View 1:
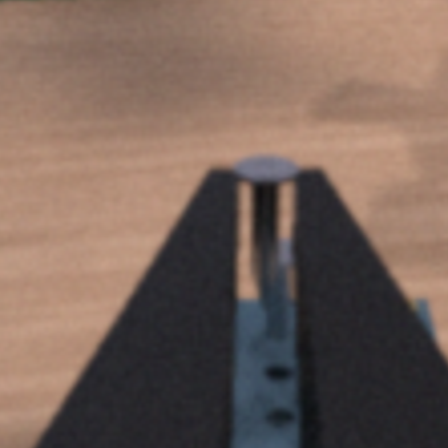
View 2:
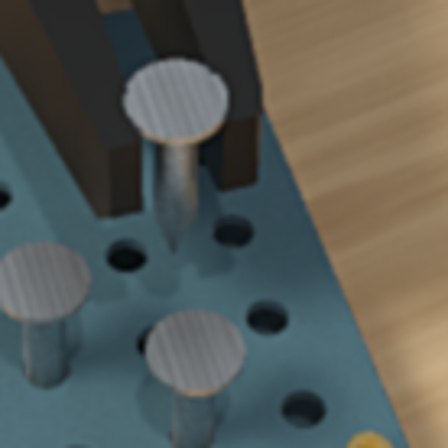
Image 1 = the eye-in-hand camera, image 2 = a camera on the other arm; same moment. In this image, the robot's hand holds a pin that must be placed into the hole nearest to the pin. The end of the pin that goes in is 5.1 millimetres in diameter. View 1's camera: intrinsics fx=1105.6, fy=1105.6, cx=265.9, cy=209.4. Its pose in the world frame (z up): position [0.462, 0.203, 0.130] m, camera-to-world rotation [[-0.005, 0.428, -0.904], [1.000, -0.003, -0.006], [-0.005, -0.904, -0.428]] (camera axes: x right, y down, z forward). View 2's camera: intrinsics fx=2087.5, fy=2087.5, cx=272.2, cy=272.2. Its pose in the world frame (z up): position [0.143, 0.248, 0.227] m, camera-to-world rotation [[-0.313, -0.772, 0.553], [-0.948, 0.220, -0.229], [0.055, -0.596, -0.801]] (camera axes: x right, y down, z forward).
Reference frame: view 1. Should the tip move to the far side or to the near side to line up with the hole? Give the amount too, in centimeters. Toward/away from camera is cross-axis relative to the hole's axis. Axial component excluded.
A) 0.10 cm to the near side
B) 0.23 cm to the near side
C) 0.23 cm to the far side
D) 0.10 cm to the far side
C

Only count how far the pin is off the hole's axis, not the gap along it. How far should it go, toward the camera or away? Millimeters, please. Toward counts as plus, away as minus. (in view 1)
-2.3 mm

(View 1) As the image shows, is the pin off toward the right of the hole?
No
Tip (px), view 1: [264, 309]
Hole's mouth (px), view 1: [278, 372]
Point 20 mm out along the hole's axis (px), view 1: [278, 280]
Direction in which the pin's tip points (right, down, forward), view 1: [-0.01, 0.91, 0.42]
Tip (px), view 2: [174, 251]
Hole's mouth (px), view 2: [158, 343]
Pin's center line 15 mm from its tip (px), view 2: [175, 174]
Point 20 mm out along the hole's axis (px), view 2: [160, 246]
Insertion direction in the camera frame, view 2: [-0.05, 0.60, 0.80]
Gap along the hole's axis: 1.52 cm
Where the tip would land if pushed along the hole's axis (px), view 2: [172, 324]
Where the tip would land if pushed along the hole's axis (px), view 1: [265, 379]
